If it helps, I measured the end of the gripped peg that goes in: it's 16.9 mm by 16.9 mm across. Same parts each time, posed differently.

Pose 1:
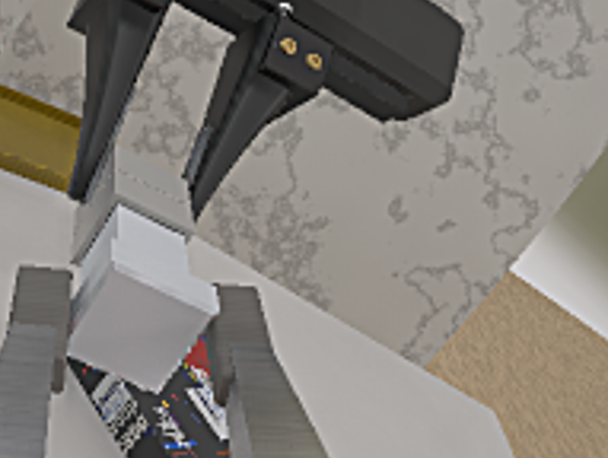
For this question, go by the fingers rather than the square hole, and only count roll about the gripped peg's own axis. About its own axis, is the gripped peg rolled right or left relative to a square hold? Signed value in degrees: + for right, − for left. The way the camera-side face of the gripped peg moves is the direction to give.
22
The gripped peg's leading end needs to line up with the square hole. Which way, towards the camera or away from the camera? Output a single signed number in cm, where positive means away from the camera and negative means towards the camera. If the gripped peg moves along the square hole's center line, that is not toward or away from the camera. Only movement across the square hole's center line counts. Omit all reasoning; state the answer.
0.00
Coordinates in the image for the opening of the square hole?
(132, 247)
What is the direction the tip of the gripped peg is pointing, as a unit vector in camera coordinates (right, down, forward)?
[0.00, -0.47, 0.88]

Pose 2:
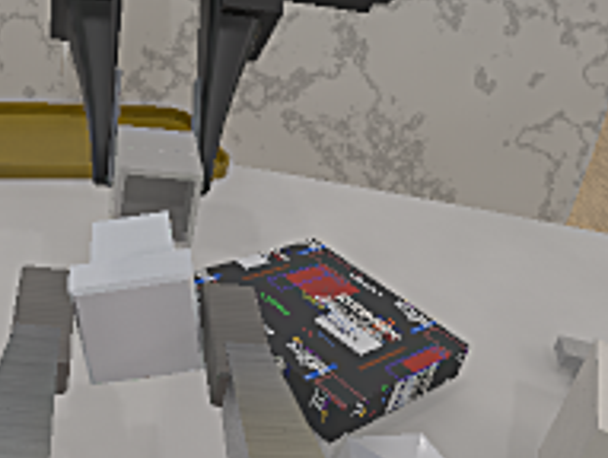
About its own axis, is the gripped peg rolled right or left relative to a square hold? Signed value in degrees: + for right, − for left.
-16
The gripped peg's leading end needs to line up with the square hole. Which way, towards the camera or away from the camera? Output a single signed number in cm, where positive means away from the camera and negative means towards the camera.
0.14
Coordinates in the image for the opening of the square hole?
(156, 208)
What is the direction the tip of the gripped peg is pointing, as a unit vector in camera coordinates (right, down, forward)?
[0.00, -0.47, 0.88]

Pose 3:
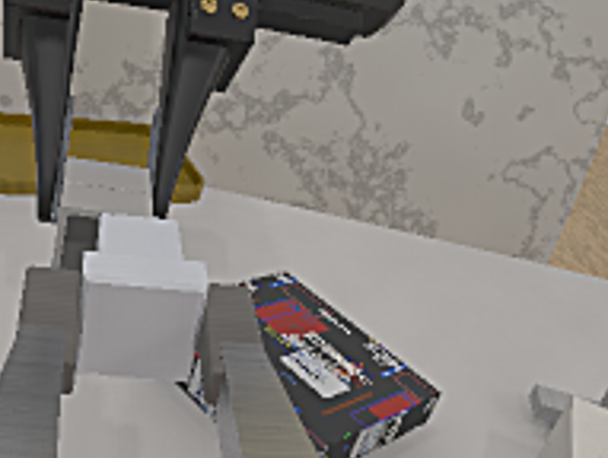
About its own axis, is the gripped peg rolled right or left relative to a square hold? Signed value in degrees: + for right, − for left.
0
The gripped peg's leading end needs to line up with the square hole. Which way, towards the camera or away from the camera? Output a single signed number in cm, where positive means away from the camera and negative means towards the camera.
0.10
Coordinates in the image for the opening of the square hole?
(100, 252)
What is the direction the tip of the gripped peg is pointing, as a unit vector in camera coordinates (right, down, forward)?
[0.00, -0.47, 0.88]

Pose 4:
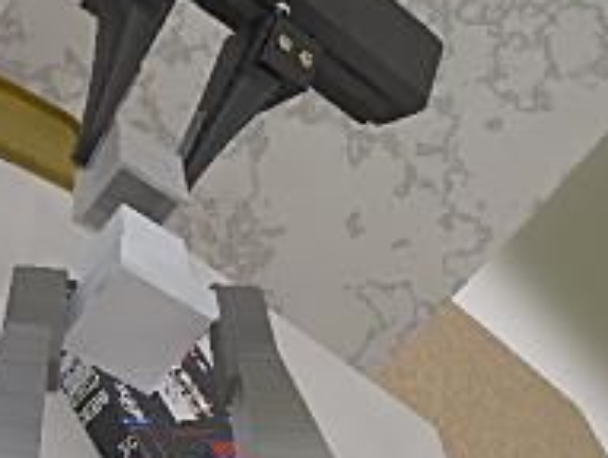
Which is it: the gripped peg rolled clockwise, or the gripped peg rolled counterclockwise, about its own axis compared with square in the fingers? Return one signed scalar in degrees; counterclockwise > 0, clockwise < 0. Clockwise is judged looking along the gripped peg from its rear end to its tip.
-28
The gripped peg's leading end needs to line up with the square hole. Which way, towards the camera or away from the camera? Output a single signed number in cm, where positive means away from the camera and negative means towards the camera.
0.00
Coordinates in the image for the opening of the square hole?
(130, 211)
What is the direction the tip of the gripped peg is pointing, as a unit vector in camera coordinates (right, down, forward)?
[0.00, -0.46, 0.89]

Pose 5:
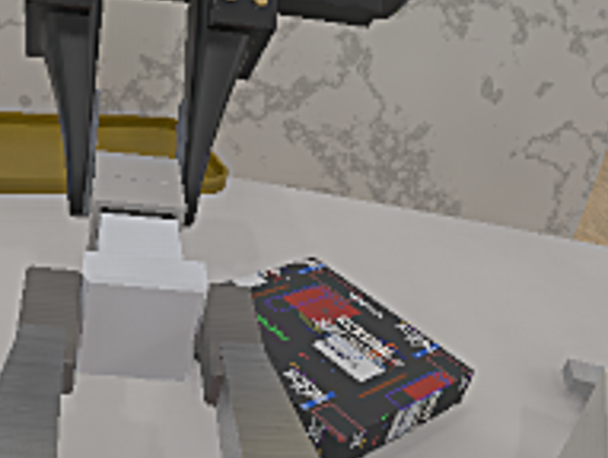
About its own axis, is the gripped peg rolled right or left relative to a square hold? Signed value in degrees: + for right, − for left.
0
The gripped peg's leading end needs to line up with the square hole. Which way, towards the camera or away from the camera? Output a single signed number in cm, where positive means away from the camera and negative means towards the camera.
0.00
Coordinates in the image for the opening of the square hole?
(134, 244)
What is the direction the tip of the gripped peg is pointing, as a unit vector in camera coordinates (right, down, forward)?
[0.00, -0.47, 0.88]

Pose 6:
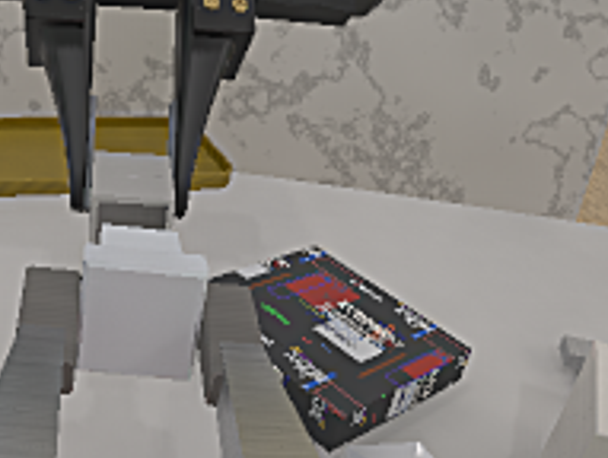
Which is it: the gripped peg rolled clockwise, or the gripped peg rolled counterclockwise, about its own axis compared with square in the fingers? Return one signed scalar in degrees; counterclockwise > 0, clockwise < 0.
0
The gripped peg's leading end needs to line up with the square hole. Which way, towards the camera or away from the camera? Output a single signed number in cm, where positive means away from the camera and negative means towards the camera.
0.45
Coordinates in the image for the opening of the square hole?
(130, 234)
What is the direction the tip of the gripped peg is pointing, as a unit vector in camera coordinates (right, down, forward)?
[0.00, -0.31, 0.95]

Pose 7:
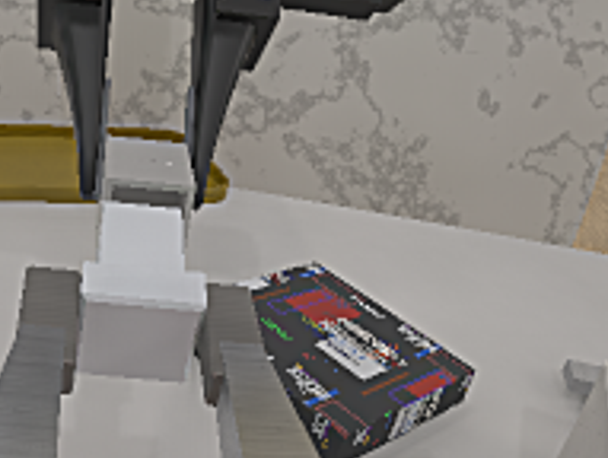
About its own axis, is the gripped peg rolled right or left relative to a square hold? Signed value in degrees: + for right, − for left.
0
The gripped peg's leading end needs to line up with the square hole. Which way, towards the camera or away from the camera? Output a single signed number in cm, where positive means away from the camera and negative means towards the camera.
0.22
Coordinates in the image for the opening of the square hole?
(145, 222)
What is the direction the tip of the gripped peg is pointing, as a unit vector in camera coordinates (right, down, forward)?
[0.03, -0.65, 0.76]

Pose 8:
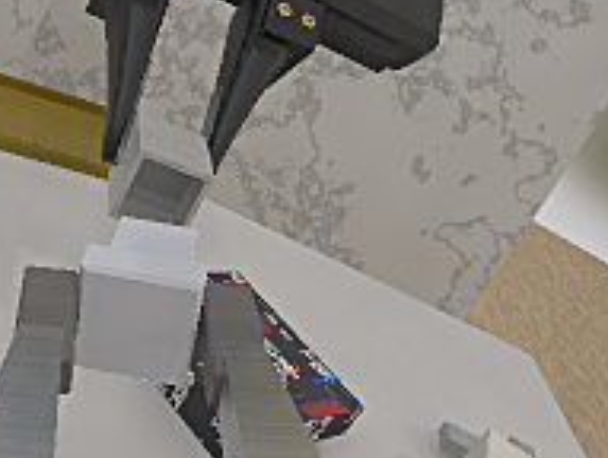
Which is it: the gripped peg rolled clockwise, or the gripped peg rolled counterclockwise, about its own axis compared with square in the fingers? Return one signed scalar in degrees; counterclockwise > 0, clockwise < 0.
0
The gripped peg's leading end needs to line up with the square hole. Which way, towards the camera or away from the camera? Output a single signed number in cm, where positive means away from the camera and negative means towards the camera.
0.05
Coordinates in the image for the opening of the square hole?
(161, 197)
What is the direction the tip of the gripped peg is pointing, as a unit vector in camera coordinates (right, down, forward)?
[0.17, -0.39, 0.90]
